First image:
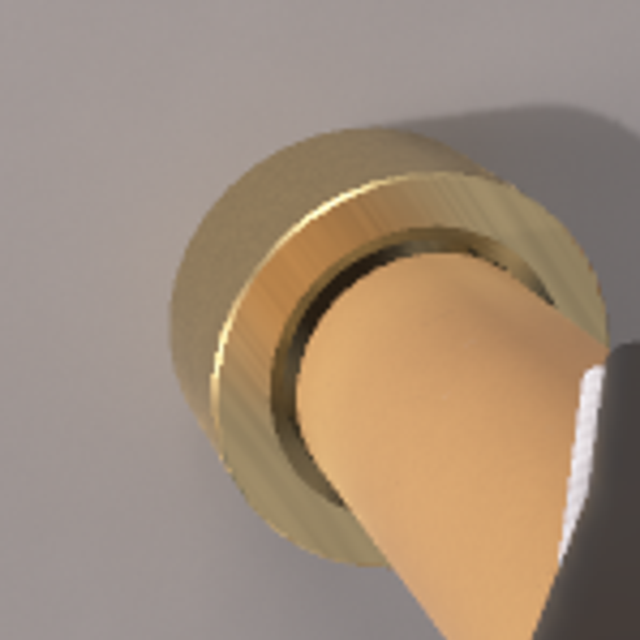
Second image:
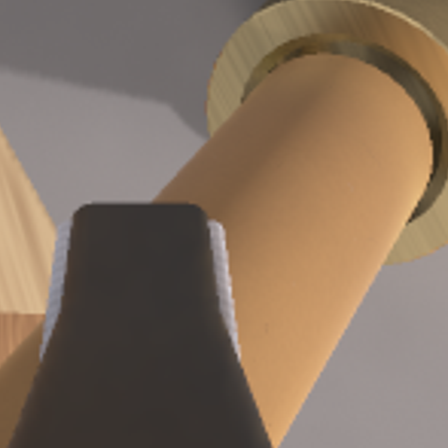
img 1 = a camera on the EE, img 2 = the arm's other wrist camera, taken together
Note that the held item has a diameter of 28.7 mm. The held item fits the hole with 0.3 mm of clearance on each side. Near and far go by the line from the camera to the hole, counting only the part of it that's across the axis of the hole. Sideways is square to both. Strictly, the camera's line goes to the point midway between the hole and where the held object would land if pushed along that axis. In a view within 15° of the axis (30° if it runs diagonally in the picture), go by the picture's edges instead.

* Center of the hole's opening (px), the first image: (421, 374)
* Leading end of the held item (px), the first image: (428, 381)
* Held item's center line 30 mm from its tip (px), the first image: (529, 483)
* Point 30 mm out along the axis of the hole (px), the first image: (518, 474)
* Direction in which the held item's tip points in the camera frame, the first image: [-0.44, -0.17, 0.88]
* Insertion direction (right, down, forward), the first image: [-0.44, -0.18, 0.88]
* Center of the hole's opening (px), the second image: (342, 135)
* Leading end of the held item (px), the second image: (336, 142)
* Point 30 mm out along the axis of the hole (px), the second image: (271, 233)
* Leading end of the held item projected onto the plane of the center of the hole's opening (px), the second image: (342, 135)
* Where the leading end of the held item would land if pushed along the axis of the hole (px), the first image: (421, 374)
